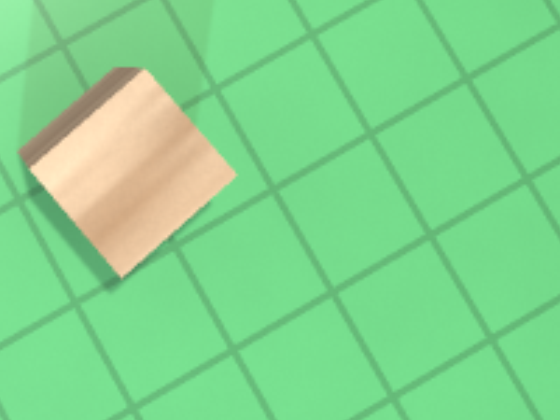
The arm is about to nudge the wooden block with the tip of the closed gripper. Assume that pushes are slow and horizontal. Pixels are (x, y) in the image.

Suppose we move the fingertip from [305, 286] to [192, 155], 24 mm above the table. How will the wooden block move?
It slides, and turns counterclockwise by about 40° (seen from above).
